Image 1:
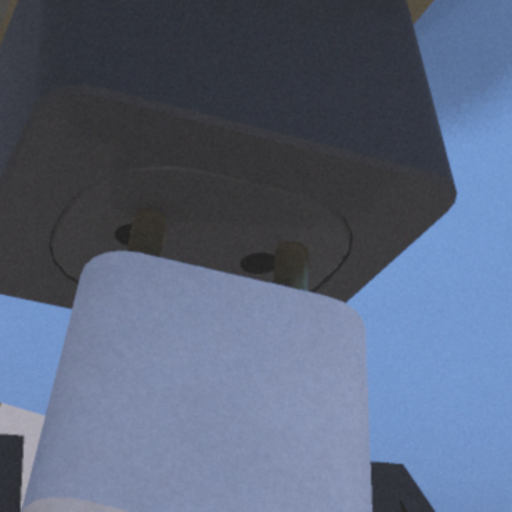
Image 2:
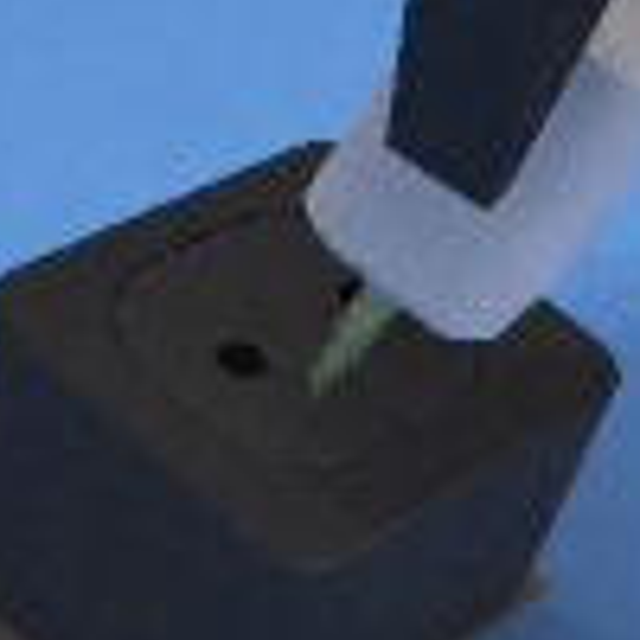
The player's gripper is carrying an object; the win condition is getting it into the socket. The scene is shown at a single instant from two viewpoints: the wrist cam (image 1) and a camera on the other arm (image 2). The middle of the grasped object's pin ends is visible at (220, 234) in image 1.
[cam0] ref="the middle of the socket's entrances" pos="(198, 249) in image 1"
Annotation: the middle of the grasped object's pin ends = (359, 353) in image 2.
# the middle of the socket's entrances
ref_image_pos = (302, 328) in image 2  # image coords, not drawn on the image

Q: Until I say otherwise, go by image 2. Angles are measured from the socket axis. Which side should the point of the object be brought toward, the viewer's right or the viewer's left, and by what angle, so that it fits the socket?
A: The viewer's right, 12°

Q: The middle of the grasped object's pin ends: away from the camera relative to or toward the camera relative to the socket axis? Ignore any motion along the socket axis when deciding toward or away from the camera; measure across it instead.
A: toward

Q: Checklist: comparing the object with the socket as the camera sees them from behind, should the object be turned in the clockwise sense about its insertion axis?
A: Yes

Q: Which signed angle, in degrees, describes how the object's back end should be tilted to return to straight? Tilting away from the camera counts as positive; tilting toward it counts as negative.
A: -7°

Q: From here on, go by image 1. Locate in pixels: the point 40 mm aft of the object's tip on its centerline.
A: (190, 502)

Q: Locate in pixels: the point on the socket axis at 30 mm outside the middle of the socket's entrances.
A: (209, 455)

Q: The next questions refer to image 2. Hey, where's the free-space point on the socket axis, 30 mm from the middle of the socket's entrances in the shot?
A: (383, 106)

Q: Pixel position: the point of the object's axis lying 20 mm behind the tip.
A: (456, 213)

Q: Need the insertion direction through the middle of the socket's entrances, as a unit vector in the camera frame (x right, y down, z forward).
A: [-0.33, 0.76, 0.57]

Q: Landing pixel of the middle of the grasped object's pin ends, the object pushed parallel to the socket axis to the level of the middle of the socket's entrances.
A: (353, 369)

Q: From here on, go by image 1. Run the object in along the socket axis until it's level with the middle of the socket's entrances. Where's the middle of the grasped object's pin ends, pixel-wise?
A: (219, 220)
